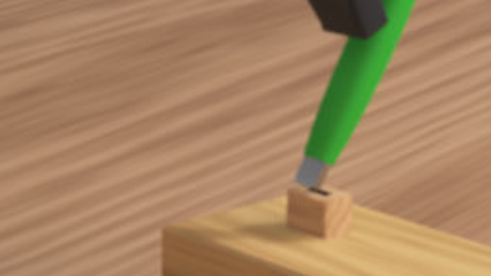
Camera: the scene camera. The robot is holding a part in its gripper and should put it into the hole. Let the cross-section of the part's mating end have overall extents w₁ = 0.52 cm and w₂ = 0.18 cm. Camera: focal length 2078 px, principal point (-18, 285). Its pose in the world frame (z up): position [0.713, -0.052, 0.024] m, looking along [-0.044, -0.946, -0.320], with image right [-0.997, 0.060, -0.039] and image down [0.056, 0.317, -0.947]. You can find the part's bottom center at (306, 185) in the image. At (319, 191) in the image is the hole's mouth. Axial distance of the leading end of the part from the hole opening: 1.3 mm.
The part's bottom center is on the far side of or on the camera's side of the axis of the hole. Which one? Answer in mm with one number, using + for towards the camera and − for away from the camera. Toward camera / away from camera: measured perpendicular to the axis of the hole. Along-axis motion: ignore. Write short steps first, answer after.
Bottom at (306, 185), hole at (319, 191)
Gap along the axis ≈ 1.3 mm
Pushed straight in, it lands at (306, 192)
Its miss has a component of 1.2 px towards the camera
Scale that way ≈ 1.54 px/mm
Offset = 1.2 / 1.54 = 0.8 mm
So: 0.8
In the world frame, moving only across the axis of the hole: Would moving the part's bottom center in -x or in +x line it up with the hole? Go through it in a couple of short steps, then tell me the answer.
Move right ≈ 2.4 mm, along [-0.98, 0.21, 0.00]
Move away from the camera ≈ 0.8 mm, along [-0.21, -0.98, 0.00]
x: 2.4 × -0.98 + 0.8 × -0.21 = -2.5 mm
So: -x
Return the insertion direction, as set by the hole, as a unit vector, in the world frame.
[0.00, 0.00, -1.00]
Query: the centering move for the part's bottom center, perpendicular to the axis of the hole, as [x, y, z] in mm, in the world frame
[-2.5, -0.3, 0.0]
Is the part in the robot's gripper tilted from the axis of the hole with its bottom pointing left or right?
left
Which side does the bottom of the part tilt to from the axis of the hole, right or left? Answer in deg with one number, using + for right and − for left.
-24
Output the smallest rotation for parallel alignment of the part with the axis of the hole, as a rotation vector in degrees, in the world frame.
[-15, 28, 0]
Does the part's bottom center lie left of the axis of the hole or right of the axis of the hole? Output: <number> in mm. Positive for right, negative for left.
-2.4
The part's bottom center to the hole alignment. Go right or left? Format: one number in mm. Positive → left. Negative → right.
-2.4
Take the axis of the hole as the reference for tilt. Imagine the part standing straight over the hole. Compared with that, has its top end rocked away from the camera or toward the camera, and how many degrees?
Away from the camera, 22 degrees.
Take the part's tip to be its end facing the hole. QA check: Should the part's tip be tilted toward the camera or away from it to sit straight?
The tip should be tilted 22° away from the camera.
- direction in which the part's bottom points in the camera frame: [-0.41, 0.91, 0.01]
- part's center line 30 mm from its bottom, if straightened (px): (308, 23)
